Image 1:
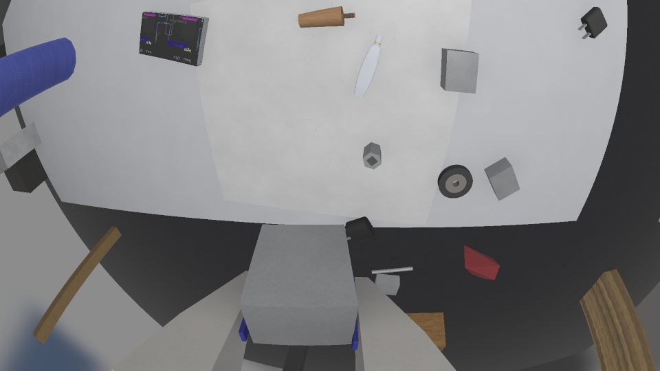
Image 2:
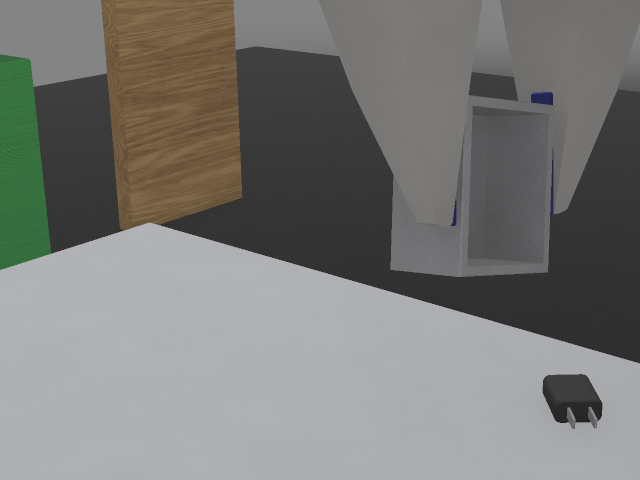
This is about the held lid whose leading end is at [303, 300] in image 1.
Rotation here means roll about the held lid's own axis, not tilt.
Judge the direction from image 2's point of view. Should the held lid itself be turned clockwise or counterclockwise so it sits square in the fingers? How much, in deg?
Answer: counterclockwise, 4 deg
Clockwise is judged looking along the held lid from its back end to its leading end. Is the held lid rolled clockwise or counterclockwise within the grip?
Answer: counterclockwise
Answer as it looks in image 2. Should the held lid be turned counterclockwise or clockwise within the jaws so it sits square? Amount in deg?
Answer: counterclockwise, 4 deg
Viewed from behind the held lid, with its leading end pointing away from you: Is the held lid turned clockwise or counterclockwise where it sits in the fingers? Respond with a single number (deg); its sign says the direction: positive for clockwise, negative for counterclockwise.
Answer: -4
